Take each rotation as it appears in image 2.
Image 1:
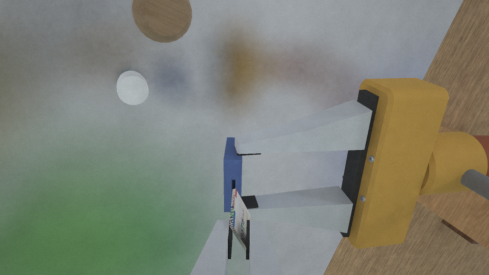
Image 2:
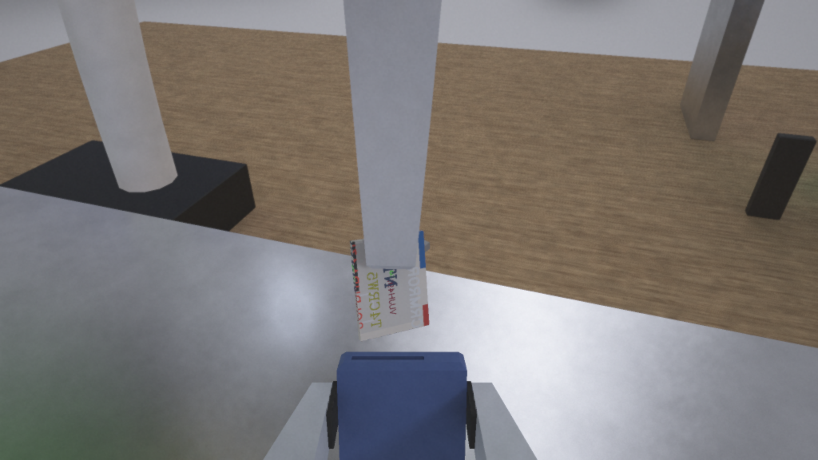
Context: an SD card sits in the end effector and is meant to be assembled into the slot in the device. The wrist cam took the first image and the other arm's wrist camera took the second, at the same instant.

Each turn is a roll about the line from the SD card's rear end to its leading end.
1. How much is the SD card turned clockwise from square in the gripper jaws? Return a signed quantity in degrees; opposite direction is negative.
-25

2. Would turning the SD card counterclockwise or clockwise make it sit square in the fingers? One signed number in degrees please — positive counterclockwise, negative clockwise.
-25
